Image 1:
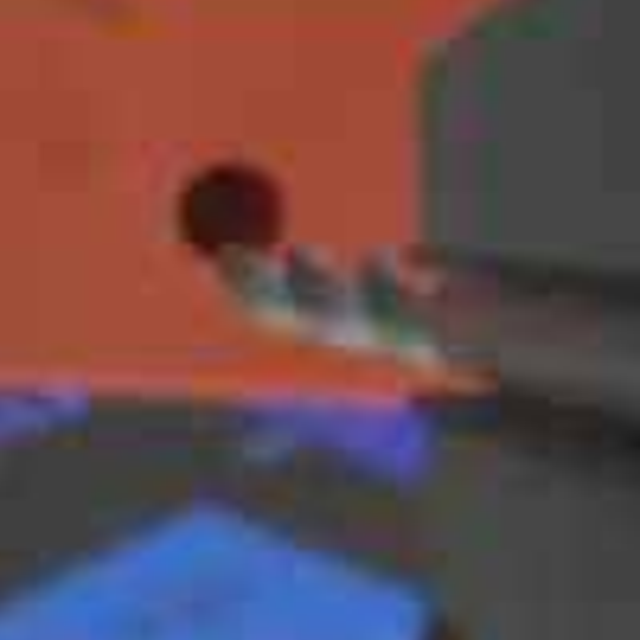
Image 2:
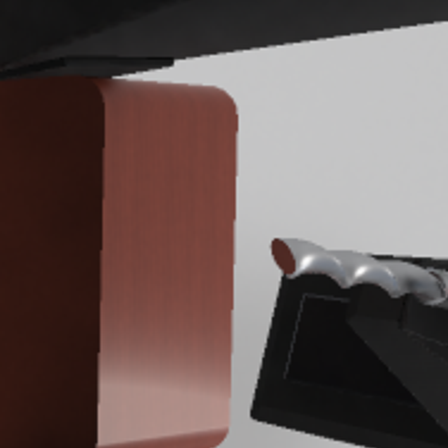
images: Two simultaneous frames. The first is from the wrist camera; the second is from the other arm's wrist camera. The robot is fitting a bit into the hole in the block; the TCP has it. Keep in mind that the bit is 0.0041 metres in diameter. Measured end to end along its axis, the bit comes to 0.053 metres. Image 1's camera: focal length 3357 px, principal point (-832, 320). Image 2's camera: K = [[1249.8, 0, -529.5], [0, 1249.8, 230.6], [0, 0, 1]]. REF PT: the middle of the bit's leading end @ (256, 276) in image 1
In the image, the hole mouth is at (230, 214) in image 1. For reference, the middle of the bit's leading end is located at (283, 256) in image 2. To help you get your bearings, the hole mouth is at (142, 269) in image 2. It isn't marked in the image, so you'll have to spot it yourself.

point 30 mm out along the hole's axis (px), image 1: (317, 227)
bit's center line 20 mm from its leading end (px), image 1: (397, 304)
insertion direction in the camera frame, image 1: [0.19, -0.05, 0.98]
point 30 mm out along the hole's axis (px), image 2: (314, 261)
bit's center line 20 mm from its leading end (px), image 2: (385, 277)
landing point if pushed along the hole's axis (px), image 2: (167, 260)
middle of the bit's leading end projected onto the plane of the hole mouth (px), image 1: (207, 262)

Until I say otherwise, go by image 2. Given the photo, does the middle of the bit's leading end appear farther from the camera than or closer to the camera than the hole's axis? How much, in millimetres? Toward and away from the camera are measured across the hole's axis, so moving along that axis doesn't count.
2.5 mm closer

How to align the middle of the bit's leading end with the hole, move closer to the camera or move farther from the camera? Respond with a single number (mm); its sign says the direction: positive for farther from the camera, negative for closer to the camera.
2.5

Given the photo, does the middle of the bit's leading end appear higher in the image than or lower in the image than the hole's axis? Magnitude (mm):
0.7 mm higher

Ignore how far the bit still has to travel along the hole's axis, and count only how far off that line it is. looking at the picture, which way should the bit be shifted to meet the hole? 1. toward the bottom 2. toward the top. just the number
1

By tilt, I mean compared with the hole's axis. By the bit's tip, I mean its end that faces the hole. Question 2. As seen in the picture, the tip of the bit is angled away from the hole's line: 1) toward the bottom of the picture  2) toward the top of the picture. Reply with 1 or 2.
2

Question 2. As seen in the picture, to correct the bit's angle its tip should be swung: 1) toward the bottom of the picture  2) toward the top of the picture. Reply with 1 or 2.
1

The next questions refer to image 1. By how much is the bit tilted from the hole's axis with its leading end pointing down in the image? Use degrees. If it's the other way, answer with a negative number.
-1

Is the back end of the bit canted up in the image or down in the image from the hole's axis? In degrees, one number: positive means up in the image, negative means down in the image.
-1
